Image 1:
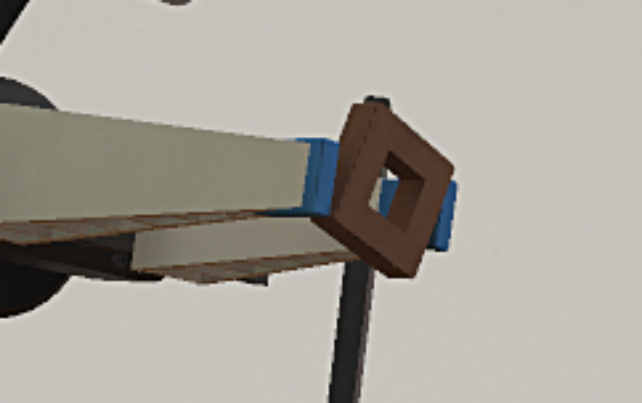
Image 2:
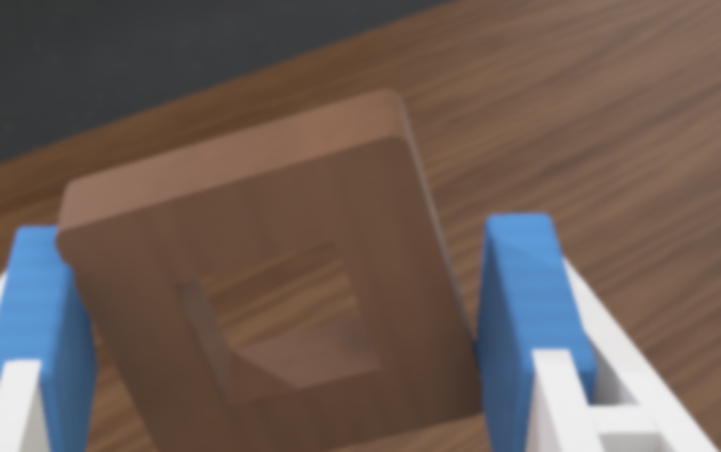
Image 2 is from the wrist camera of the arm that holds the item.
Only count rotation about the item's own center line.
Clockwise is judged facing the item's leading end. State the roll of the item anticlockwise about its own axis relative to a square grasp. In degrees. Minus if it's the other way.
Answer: -16.6

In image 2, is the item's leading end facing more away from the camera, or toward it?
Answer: away

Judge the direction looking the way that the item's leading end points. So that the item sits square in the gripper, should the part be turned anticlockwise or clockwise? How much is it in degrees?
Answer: clockwise, 16.6°
